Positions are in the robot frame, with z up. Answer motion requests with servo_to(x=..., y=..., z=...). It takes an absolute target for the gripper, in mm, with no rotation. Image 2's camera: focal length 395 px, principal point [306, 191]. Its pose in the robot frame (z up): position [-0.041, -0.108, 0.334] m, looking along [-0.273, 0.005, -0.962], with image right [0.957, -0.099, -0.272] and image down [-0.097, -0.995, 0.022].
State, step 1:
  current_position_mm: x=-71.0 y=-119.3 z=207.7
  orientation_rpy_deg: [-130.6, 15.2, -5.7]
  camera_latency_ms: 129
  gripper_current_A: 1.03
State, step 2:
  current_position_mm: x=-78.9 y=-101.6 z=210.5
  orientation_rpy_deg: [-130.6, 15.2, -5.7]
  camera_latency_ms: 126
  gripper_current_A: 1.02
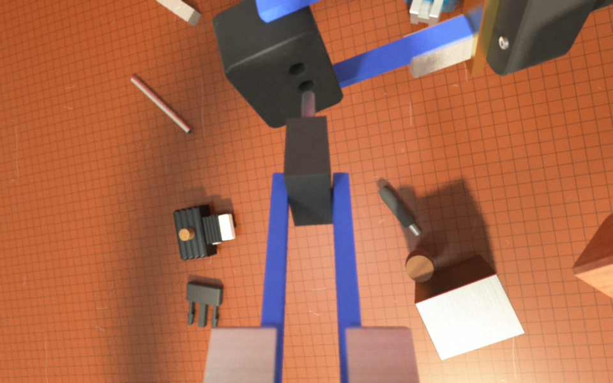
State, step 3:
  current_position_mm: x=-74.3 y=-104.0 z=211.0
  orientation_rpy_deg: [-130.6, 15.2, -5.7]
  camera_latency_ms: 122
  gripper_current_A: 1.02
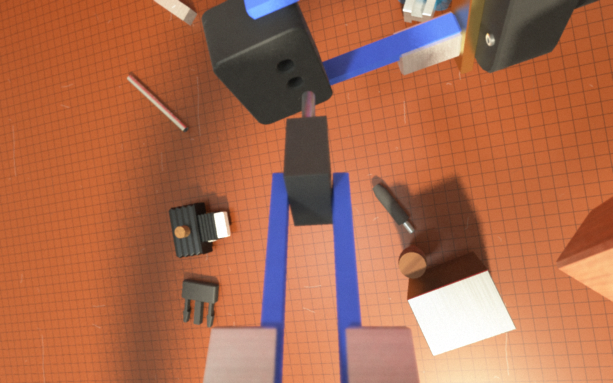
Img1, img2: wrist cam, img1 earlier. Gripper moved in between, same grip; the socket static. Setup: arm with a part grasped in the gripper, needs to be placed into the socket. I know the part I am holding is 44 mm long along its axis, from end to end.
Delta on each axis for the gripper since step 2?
x=4.6 y=-2.4 z=0.5
